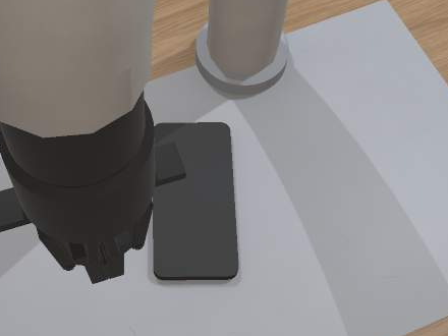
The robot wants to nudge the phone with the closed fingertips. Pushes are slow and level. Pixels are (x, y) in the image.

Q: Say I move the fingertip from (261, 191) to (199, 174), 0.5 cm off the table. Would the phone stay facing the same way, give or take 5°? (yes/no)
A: no
